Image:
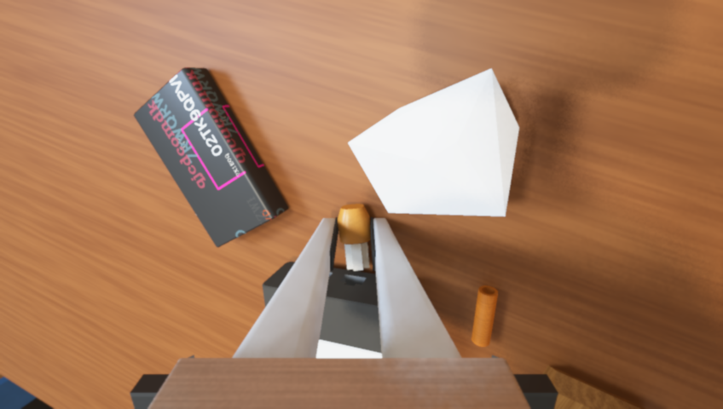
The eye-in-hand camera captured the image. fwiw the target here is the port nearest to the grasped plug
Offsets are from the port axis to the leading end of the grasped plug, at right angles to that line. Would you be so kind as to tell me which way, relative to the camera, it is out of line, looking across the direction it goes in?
Away from the camera
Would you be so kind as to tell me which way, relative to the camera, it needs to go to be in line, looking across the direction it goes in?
Toward the camera
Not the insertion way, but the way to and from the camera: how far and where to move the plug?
5.8 mm closer to the camera
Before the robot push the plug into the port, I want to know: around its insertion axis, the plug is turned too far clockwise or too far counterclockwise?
Too far counterclockwise
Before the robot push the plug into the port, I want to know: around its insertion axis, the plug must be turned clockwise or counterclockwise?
Clockwise
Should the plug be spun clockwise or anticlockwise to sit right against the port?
clockwise
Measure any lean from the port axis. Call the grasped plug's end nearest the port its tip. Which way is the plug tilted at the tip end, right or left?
Right
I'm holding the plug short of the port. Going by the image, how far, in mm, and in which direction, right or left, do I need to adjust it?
3.1 mm, left
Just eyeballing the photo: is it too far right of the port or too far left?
It's too far right.
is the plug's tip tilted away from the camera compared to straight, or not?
no
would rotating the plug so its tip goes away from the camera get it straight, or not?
yes
